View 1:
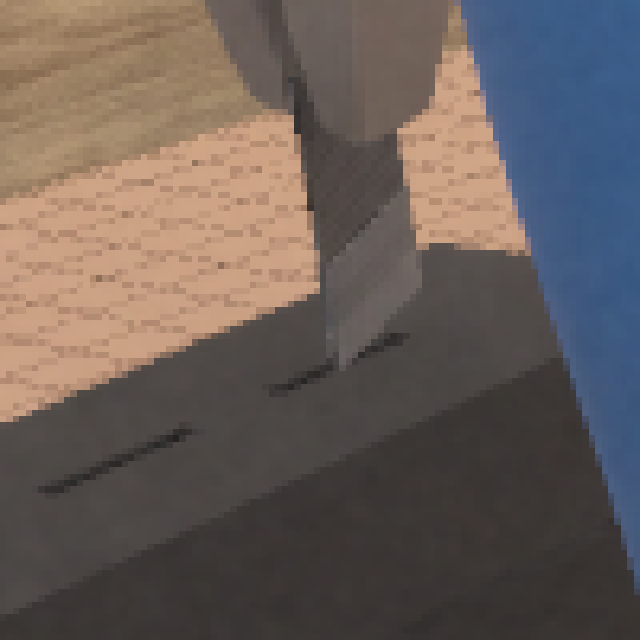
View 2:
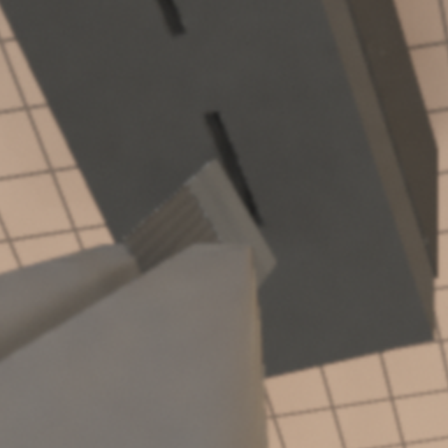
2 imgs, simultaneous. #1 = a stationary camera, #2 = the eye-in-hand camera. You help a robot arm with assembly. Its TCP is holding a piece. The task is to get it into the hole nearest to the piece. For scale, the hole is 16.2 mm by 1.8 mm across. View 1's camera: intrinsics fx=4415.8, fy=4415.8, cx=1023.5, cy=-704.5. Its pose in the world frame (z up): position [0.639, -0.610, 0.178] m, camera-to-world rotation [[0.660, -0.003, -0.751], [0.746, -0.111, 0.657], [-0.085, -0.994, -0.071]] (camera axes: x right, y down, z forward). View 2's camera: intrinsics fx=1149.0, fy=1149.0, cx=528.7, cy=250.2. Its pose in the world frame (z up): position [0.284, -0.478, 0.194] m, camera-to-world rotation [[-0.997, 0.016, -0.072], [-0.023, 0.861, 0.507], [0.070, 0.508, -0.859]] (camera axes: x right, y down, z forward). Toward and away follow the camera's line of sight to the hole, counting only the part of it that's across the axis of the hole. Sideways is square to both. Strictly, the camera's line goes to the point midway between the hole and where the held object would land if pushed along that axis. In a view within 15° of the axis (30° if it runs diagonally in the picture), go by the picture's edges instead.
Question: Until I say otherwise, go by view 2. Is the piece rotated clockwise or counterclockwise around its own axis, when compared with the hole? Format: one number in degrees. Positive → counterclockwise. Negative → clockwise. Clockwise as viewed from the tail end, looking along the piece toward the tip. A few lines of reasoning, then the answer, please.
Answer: Across its tip, its midline runs from (213, 159) to (274, 263)
Matched to the hole, that would run from (225, 155) to (262, 267)
So it's rolled about 13° counterclockwise
Final answer: 13
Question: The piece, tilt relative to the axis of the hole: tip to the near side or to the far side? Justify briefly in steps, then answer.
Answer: Tip at (244, 212)
10 mm back along its center line: (218, 240)
If it were straight, that would be at (232, 252)
The difference has a component of 6.7 px to the near side
At about 7.23 px/mm, that's 6.7 / 7.23 = 0.9 mm
Its tail end leans asin(0.9 / 10) = 5° that way, so its tip points to the far side
Final answer: far side
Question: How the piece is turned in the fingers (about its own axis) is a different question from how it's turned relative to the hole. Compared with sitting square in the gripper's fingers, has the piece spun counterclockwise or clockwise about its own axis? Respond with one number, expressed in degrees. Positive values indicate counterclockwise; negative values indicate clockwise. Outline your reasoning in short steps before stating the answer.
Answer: Across its tip, its midline runs from (213, 159) to (274, 263)
Square in the fingers, that would run from (236, 154) to (251, 268)
So it's rolled about 24° counterclockwise
Final answer: 24
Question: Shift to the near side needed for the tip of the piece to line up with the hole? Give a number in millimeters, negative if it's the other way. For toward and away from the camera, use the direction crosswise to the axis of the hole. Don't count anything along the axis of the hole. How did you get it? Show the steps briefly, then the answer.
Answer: View 2: tip at (244, 212), hole at (234, 171)
View 1: tip at (379, 326), hole at (339, 362)
Let g be the gap along the axis, d the offset away from view 2's camera, and s the offset to the right in view 2
s ≈ 2.7 mm
In view 2 it looks 4.5 mm out along the axis: 0.47 g + 0.88 d - 0.02 s = 4.5
In view 1 it looks 2.6 mm out along the axis: 0.96 g + 0.05 d + 0.28 s = 2.6
Solving: g = 1.7 mm, d = 4.3 mm
Final answer: 4.3
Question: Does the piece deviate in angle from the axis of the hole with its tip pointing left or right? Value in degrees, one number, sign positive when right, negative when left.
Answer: 11
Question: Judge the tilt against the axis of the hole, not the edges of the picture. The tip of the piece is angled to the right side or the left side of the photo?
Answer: It is angled to the right side.
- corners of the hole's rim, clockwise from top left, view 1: (266, 390), (395, 333), (410, 335), (282, 392)
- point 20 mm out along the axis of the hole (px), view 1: (317, 137)
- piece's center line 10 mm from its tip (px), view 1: (362, 225)
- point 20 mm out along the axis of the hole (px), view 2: (206, 253)
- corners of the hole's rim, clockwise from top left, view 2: (203, 115), (217, 111), (262, 224), (249, 227)
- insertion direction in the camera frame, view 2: [-0.07, -0.51, 0.86]
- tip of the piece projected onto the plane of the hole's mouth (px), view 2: (246, 206)
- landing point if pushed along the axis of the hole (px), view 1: (380, 345)
